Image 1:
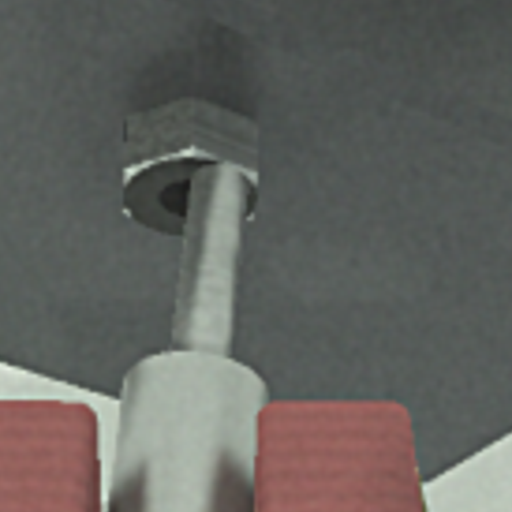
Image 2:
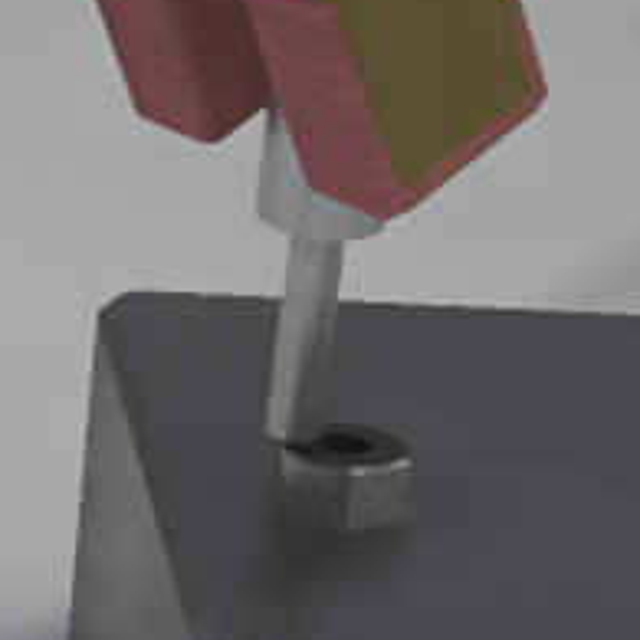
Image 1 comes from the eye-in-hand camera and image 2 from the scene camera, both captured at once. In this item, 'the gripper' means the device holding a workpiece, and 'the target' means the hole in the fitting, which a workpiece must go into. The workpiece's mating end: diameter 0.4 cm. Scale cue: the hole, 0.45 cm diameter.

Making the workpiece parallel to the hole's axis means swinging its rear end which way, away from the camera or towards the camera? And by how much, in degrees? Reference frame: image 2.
Away, 6 degrees
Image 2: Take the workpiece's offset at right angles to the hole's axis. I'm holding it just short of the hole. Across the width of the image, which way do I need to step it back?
To the right.
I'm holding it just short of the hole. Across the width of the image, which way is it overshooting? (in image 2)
To the left.
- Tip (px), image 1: (220, 176)
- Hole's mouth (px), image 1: (189, 198)
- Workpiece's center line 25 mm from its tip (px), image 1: (185, 485)
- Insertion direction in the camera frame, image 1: [0.01, -0.90, 0.44]
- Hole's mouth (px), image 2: (342, 444)
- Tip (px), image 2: (292, 437)
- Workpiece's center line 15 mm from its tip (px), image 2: (315, 252)
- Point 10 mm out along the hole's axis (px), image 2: (356, 316)
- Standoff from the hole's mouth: 0.3 mm
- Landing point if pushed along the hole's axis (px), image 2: (292, 441)
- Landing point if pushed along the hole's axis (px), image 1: (220, 172)
